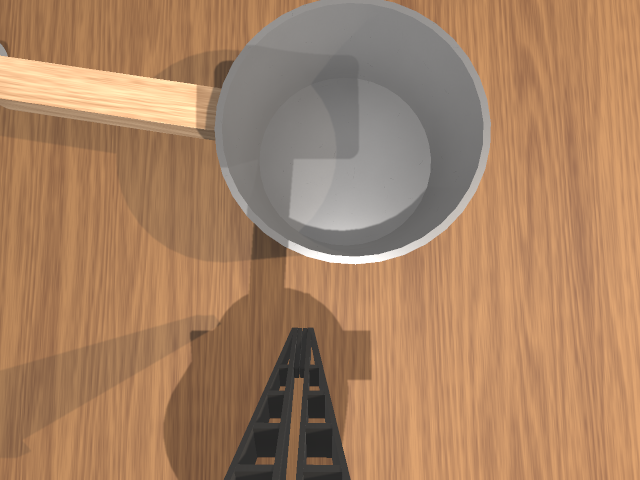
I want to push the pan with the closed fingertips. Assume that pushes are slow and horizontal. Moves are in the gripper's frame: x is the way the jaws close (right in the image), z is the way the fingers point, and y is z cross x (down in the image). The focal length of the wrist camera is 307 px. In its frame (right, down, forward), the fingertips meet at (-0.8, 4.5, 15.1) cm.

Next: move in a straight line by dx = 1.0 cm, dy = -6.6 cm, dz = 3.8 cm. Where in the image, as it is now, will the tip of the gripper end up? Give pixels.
(324, 179)

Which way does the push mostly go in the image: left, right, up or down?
up

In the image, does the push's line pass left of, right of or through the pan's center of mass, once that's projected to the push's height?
Through it

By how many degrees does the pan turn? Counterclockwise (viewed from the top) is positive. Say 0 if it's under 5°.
0

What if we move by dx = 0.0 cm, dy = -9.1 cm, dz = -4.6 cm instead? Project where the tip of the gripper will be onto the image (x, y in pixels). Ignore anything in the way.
(279, 165)

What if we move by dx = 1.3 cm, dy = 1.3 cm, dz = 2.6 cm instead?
(327, 318)
